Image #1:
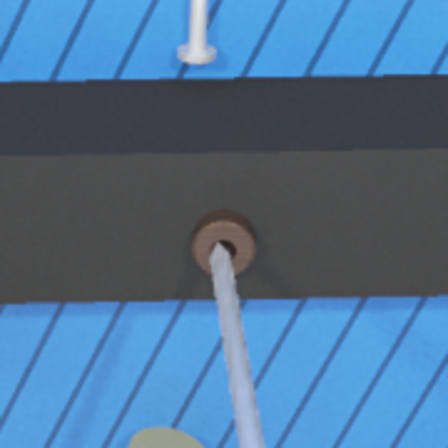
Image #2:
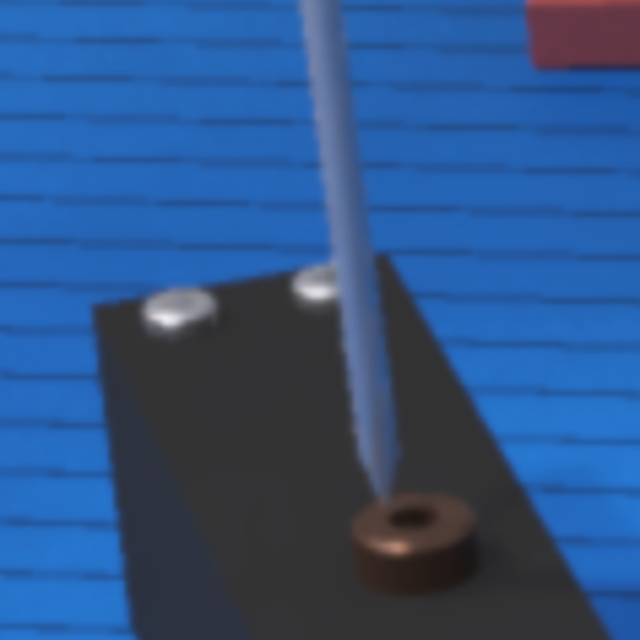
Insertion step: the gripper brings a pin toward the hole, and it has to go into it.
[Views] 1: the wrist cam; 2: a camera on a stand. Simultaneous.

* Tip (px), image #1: [217, 244]
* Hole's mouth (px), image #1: [223, 251]
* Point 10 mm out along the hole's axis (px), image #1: [221, 292]
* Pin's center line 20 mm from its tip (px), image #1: [232, 329]
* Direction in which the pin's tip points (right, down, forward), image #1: [-0.12, -0.28, 0.95]
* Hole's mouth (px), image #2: [413, 518]
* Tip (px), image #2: [385, 507]
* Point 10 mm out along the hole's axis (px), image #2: [399, 378]
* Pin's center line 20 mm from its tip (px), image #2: [348, 212]
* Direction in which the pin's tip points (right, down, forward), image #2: [0.09, 0.93, 0.36]
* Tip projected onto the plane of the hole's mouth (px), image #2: [387, 527]
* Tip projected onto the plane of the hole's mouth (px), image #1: [218, 238]
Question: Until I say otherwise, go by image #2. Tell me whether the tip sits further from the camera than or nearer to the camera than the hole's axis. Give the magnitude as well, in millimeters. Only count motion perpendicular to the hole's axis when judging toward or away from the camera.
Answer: 0.9 mm nearer
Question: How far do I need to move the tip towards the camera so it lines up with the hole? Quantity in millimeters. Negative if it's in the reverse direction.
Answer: -0.9
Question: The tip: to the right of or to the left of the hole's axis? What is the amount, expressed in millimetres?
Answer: 1.7 mm left
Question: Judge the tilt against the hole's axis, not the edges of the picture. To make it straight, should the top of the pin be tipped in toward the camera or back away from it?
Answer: It should be tipped 6 degrees in toward the camera.
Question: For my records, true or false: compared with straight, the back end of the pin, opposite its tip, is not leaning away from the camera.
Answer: False
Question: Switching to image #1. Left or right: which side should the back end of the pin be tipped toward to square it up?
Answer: Left
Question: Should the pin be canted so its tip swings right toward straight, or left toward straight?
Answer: Right
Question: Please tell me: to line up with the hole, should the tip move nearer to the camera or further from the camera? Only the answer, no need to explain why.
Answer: Further
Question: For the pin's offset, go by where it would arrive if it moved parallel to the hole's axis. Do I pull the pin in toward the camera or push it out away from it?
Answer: Push it out away from the camera, 1.8 mm.
